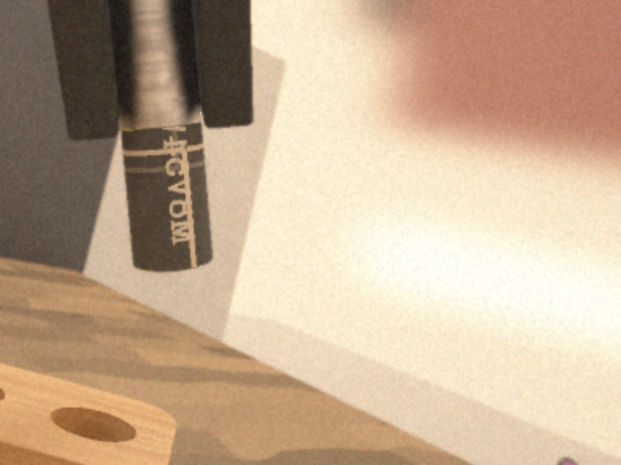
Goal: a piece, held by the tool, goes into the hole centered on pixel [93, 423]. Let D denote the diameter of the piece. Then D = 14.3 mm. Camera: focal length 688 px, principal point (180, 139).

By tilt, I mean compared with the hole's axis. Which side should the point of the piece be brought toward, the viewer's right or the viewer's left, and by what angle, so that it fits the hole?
The viewer's left, 19°

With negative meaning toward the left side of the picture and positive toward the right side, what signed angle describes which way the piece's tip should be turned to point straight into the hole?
-19°

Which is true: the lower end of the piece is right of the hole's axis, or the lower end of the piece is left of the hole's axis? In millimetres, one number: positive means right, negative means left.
6.7

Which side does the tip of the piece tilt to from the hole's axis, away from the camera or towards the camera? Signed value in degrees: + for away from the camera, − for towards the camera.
10

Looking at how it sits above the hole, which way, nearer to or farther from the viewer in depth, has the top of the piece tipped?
Toward the viewer

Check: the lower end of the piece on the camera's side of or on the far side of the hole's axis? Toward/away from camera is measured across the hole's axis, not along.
Far side

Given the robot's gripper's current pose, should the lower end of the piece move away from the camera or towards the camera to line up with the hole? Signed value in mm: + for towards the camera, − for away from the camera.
5.0
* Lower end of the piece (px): (173, 262)
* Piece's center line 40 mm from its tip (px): (153, 36)
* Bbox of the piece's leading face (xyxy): [133, 252, 213, 273]
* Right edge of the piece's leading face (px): (213, 259)
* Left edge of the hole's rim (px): (50, 413)
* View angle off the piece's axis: 76°
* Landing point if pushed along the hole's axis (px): (134, 423)
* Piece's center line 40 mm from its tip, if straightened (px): (224, 48)
